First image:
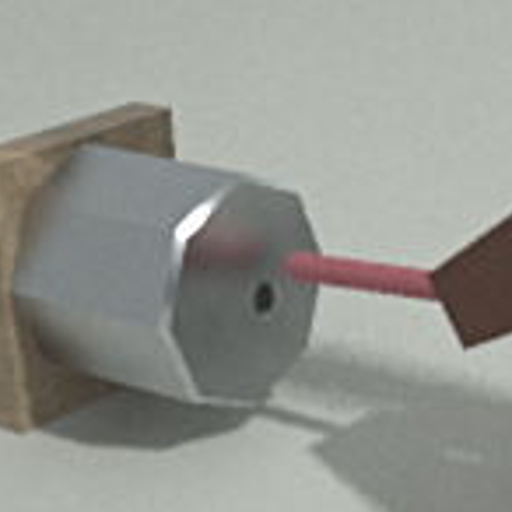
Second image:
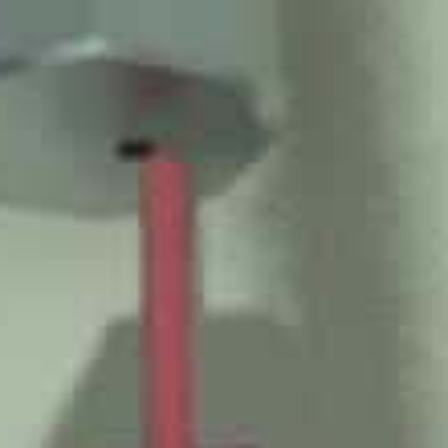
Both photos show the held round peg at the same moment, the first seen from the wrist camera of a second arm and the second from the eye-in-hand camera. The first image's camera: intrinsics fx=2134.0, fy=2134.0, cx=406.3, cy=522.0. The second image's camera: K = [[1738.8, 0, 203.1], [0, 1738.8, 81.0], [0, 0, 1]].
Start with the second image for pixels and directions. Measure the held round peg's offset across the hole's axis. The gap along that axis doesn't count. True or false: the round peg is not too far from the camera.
True
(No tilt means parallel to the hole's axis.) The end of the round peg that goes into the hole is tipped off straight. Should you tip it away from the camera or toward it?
toward
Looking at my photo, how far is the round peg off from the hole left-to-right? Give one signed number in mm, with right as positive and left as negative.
+2 mm
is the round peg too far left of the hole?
no
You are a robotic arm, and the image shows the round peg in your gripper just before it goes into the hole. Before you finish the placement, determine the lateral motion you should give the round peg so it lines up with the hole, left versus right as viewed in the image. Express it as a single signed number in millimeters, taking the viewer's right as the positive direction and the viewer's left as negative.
-2 mm
